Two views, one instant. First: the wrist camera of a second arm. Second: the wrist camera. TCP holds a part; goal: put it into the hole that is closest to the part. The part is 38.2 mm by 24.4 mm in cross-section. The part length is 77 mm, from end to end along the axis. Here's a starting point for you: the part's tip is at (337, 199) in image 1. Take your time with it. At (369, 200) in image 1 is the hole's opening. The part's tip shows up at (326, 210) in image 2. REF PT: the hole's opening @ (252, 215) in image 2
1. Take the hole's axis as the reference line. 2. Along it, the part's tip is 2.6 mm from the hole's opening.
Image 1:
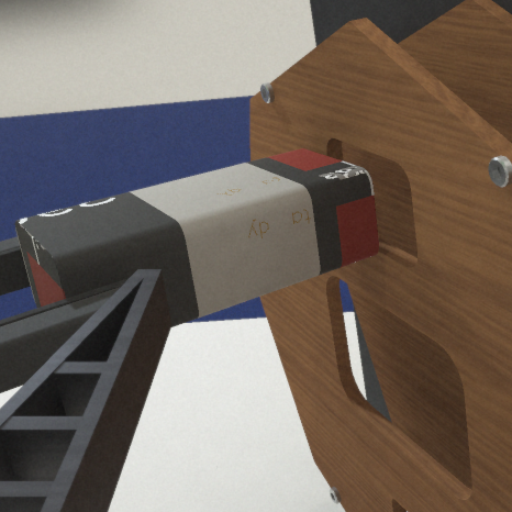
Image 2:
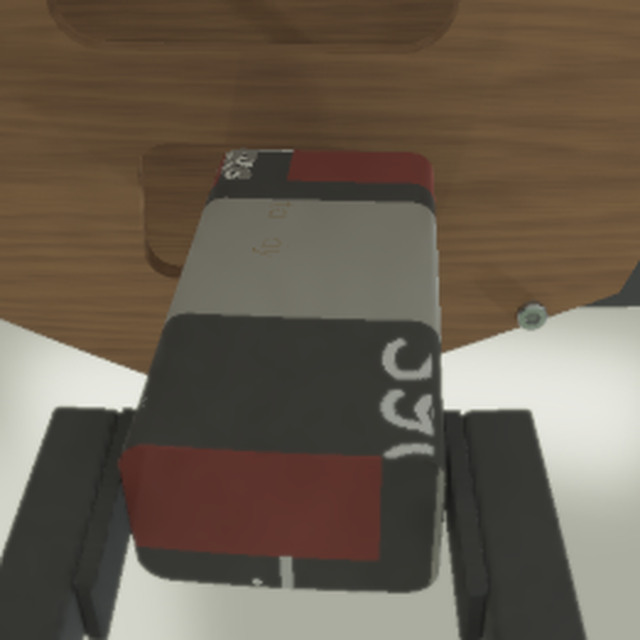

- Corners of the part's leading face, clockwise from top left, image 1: (297, 146), (372, 170), (380, 259), (307, 225)
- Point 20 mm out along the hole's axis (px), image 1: (301, 222)
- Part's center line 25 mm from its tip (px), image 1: (255, 224)
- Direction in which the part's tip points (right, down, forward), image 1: [0.79, -0.26, 0.55]
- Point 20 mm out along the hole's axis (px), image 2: (243, 270)
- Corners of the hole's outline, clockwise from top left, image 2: (135, 142), (368, 147), (364, 282), (145, 277)
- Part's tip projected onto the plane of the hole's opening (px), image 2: (326, 204)
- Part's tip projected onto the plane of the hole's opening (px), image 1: (345, 197)
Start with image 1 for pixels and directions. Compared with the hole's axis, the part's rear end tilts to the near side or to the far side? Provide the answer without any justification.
Near side
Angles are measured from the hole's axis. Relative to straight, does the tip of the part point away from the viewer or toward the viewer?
away
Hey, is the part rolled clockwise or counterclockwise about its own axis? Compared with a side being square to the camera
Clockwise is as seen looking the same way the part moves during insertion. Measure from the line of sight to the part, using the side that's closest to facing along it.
Clockwise
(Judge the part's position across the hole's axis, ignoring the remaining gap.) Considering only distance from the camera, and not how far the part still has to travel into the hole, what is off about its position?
It is too far from the camera
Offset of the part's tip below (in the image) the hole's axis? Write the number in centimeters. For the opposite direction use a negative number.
-0.28
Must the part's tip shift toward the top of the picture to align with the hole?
No
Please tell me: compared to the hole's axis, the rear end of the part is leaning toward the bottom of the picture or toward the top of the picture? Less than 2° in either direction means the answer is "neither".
neither
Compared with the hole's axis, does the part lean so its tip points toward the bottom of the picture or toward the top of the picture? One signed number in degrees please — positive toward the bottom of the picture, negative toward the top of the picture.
1
